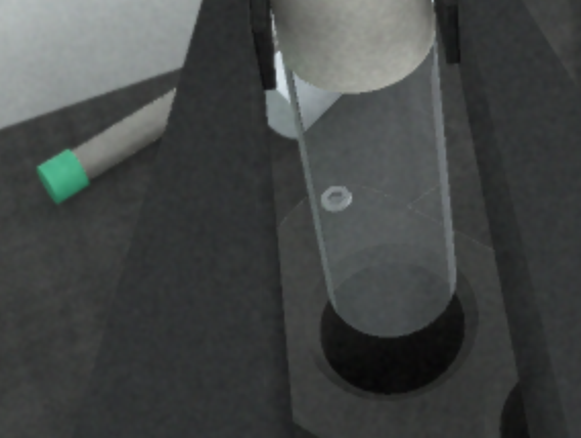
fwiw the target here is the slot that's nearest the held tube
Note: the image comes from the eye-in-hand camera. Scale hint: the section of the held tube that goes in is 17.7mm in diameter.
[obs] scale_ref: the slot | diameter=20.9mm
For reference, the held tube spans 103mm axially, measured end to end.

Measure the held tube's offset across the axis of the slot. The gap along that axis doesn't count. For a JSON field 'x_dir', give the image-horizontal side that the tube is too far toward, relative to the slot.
right

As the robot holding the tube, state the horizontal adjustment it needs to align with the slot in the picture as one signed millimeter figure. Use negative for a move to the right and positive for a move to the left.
+0.7 mm

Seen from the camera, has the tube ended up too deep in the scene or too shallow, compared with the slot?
Too shallow

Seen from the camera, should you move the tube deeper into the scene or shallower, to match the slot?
Deeper

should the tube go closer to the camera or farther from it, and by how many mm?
farther from the camera, 0.8 mm
